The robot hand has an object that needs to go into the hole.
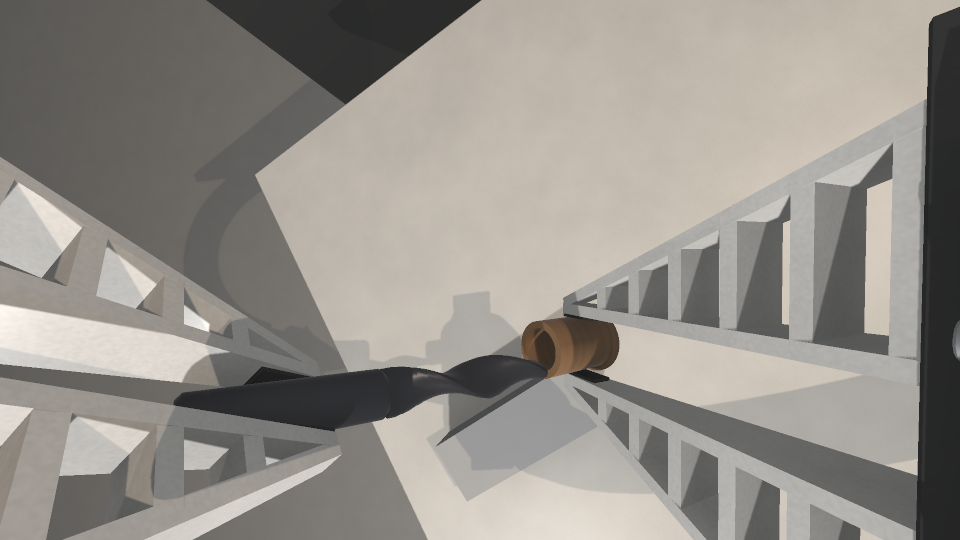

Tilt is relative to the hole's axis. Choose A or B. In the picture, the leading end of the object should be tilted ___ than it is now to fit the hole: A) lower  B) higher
B
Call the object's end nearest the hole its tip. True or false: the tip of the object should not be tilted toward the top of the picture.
False
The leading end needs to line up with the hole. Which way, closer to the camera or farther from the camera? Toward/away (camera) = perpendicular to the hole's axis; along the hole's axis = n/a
closer
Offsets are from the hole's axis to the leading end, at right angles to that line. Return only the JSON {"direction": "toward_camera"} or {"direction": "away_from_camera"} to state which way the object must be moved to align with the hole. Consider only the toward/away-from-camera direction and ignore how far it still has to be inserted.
{"direction": "toward_camera"}
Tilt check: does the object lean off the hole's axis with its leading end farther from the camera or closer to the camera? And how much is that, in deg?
1.4° farther
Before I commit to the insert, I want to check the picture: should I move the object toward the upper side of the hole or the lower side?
Move it toward the upper side in the picture.
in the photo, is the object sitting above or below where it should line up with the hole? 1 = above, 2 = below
2
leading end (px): x=534, y=369
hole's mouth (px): x=539, y=349
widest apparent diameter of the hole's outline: 44 px
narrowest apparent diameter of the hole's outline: 29 px
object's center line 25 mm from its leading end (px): x=463, y=380
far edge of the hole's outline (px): x=526, y=353
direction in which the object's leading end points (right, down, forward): [0.82, 0.01, 0.57]
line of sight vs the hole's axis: 48.2°
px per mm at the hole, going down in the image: 3.4
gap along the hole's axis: 0.22 cm
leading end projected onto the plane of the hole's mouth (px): x=539, y=368
